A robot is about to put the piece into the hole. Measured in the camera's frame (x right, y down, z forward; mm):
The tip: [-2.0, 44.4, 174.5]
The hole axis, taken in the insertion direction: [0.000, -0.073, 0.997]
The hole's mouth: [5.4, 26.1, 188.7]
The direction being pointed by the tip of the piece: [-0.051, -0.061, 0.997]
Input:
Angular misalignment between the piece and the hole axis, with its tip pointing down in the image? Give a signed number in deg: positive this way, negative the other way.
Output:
1

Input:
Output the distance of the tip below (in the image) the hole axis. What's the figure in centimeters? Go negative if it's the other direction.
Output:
1.72

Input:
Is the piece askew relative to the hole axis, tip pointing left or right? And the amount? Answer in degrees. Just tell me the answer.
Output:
Left, 3°

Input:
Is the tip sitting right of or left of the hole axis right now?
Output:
Left
